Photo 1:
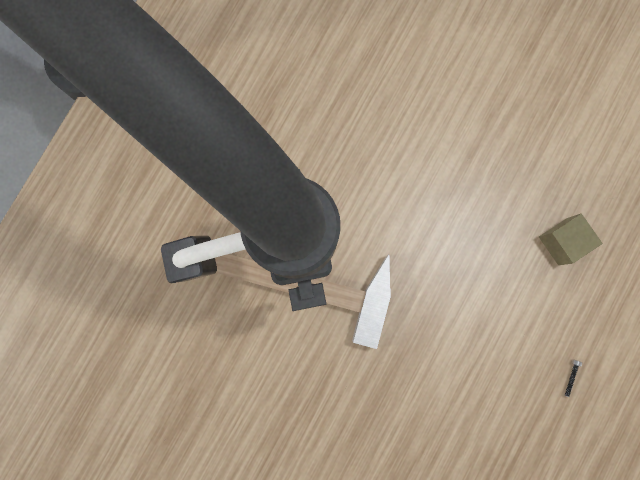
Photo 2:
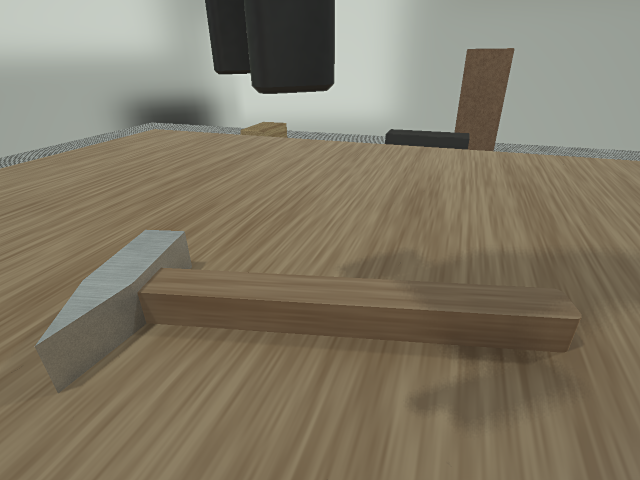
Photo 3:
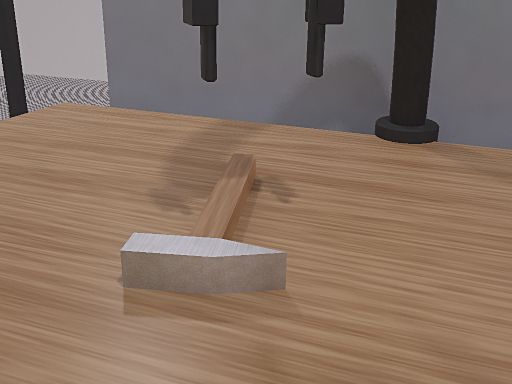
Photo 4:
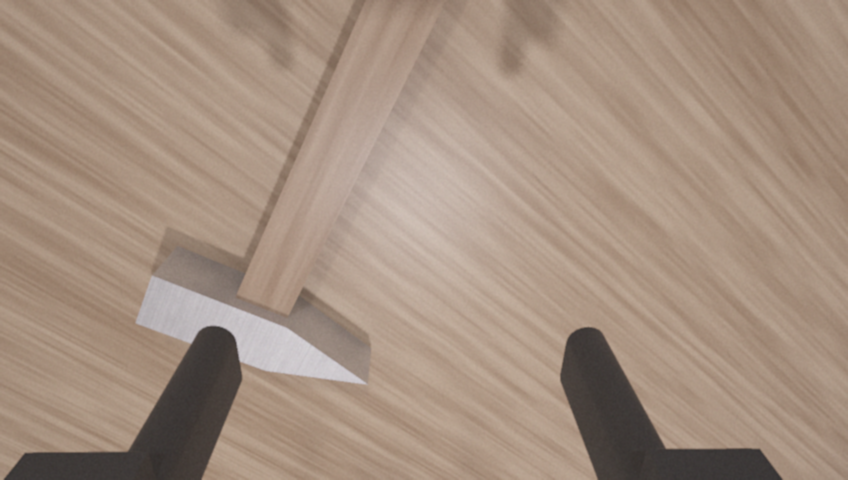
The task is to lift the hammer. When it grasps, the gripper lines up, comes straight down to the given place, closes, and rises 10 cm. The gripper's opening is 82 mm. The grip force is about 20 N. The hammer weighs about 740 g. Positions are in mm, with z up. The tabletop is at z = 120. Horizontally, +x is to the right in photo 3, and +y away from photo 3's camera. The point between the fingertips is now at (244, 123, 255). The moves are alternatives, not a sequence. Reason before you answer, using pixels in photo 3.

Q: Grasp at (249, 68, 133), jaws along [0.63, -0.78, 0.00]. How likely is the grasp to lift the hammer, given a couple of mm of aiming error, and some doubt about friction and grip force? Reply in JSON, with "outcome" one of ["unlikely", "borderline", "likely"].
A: Open fingertips: (237, 225) and (302, 261)
Their height above the table: 13 mm
Way in: a finger hits the hammer at (233, 211).
Answer: {"outcome": "unlikely"}

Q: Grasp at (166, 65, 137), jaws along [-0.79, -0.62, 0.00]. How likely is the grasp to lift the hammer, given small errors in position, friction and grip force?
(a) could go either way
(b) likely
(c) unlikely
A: Open fingertips: (115, 251) and (206, 224)
Their height above the table: 17 mm
Way in: a finger hits the hammer at (211, 221).
Answer: c
